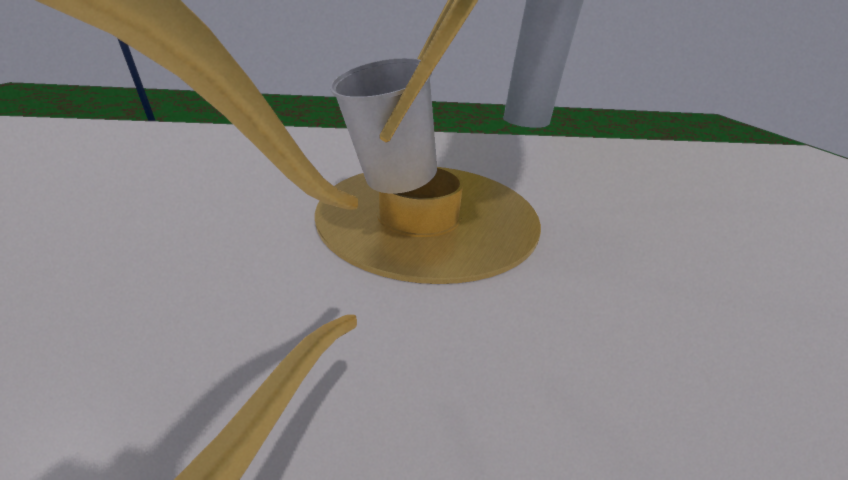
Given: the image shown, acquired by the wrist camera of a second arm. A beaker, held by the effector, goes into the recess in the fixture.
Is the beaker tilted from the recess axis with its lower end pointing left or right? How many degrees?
right, 11 degrees

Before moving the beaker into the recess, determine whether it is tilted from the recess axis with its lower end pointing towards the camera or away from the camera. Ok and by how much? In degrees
away, 10 degrees

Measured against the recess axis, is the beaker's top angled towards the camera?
yes

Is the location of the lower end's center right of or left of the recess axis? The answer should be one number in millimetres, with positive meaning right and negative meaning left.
-14.3

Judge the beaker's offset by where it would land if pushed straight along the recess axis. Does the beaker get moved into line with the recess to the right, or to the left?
right

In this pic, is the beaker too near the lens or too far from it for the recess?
Too near

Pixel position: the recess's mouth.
x=421, y=180

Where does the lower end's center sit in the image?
x=401, y=171

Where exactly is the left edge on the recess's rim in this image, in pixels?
x=382, y=178

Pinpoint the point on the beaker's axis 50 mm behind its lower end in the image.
x=385, y=100

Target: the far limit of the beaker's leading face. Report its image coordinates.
x=401, y=153

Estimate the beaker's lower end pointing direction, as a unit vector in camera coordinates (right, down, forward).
[0.14, 0.72, 0.68]

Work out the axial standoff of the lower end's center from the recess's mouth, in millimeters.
9.5 mm

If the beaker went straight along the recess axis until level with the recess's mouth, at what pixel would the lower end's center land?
x=401, y=184
